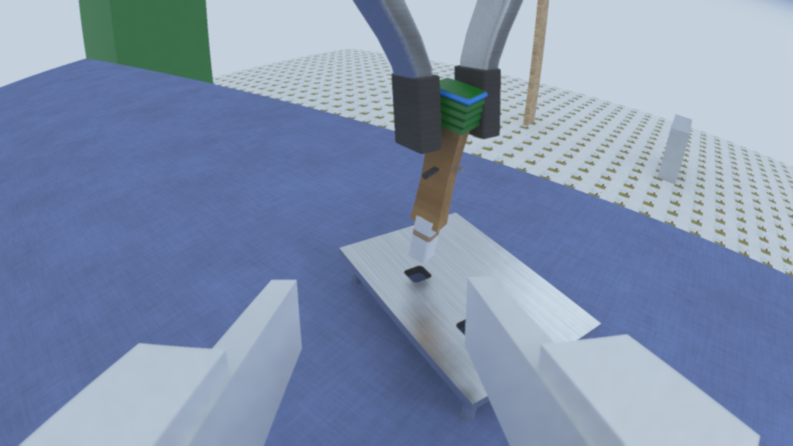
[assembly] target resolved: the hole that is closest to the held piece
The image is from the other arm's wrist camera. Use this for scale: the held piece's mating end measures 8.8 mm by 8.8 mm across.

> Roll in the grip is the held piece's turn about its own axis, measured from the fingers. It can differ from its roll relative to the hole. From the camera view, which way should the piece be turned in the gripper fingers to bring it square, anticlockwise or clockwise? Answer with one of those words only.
clockwise
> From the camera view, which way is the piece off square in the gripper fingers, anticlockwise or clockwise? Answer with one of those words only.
anticlockwise
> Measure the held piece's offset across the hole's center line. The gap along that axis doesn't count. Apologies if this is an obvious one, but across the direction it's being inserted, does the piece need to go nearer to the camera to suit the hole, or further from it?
nearer
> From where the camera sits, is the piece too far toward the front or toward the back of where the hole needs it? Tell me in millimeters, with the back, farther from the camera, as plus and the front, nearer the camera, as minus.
+3 mm
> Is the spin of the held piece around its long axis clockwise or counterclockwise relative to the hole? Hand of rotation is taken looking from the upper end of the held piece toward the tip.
counterclockwise
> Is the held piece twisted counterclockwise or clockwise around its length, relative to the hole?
counterclockwise
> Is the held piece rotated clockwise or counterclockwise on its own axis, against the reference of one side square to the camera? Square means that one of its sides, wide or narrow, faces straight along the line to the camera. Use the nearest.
clockwise
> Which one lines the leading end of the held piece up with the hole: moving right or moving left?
left
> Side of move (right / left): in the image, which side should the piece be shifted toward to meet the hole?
Left
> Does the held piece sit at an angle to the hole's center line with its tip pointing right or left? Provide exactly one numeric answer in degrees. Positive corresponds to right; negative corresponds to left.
-7
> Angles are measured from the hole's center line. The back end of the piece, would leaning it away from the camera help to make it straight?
Yes
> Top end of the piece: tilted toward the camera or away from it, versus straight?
Toward
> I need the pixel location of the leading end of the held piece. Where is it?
(420, 255)
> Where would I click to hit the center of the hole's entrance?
(417, 273)
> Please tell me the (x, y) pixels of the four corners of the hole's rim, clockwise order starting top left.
(402, 271), (421, 264), (433, 276), (414, 283)
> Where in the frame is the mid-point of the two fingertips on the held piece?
(448, 138)
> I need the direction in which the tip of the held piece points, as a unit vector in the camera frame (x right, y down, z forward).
[-0.13, 0.79, 0.60]
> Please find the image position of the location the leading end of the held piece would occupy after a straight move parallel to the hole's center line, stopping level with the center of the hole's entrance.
(419, 269)
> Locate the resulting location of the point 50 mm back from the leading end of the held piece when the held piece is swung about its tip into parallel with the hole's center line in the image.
(427, 147)
